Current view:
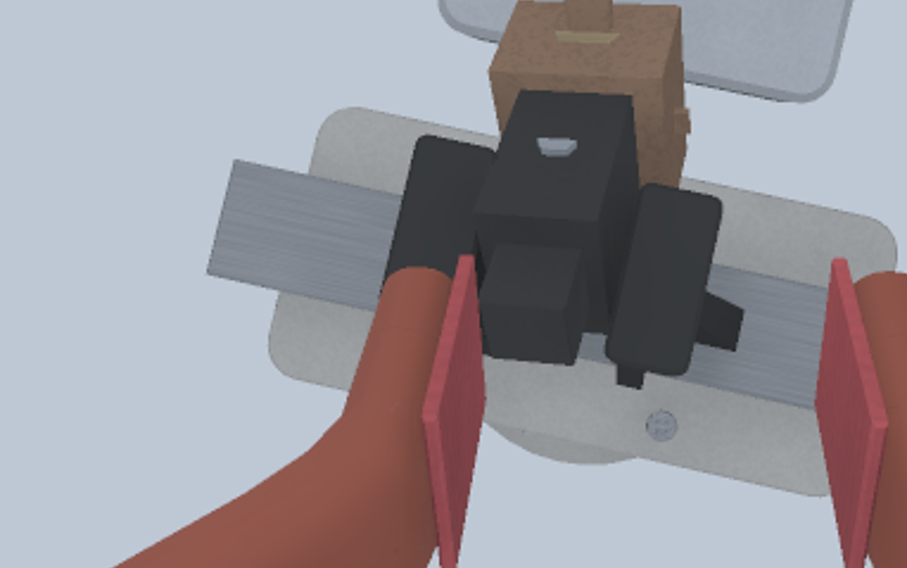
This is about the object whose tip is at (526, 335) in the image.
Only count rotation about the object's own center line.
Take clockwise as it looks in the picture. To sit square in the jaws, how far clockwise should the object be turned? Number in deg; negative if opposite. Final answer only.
12

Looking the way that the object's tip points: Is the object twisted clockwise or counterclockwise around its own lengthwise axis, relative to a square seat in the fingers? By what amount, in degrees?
clockwise, 12°

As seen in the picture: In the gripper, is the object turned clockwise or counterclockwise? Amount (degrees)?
counterclockwise, 12°

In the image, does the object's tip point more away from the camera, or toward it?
toward

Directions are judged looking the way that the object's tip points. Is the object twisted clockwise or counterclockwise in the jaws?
clockwise
